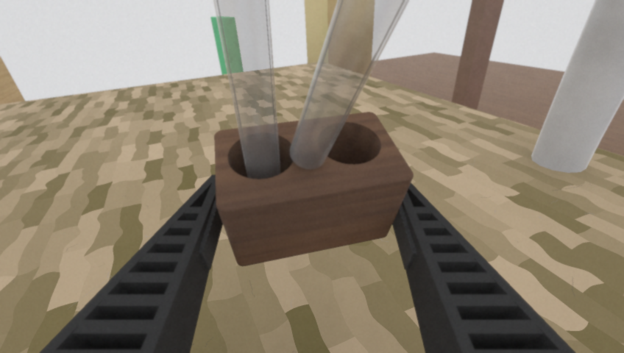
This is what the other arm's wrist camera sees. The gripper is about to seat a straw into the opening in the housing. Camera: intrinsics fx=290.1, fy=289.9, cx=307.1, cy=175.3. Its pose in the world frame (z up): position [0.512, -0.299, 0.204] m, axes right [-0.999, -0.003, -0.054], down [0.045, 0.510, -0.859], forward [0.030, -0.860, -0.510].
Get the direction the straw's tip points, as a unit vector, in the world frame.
[0.28, -0.47, -0.84]
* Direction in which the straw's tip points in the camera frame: [-0.23, 0.49, 0.84]
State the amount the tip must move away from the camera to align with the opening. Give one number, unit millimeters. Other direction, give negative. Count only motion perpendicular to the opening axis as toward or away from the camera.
9.9
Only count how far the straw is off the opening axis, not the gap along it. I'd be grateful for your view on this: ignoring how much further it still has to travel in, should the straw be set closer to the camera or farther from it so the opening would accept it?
farther
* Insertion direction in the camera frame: [-0.02, 0.67, 0.75]
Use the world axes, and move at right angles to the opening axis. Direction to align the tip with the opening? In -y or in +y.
-y
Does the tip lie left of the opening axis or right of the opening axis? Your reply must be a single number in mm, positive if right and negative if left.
-12.4
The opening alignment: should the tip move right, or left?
Right
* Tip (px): (307, 153)
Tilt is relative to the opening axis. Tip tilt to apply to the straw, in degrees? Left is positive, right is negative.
-13°
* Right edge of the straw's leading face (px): (325, 158)
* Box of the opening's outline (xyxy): [318, 122, 381, 164]
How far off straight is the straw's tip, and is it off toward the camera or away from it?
10°, away from the camera
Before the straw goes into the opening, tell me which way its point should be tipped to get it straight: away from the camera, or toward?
Toward
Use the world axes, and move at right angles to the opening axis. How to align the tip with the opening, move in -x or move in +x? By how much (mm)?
13.6 mm -x
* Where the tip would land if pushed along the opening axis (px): (307, 159)
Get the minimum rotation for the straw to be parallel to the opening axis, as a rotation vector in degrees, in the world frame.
[11, 12, -3]
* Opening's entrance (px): (349, 141)
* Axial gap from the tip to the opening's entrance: 2.4 mm
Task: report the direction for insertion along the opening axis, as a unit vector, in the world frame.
[0.08, -0.30, -0.95]
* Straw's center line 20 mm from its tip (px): (327, 107)
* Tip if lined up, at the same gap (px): (350, 136)
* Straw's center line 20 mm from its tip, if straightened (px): (309, 94)
